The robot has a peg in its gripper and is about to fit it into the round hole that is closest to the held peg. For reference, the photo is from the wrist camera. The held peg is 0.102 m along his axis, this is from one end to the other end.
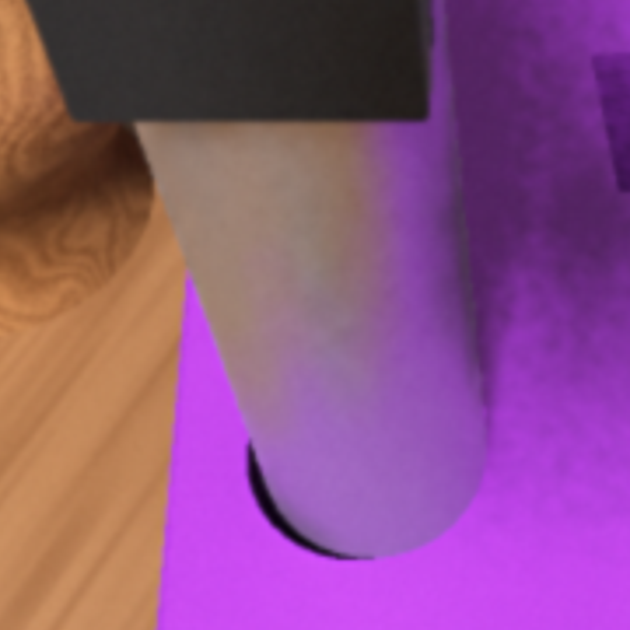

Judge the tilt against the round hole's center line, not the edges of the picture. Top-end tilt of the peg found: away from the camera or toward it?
The top end is tilted 5° toward the camera.

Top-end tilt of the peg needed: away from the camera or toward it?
The top end needs tilting 5° away from the camera.

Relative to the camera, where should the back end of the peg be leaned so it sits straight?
Away from the camera

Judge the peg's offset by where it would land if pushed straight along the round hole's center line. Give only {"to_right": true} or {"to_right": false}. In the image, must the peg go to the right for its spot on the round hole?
{"to_right": false}

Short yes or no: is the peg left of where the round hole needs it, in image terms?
No
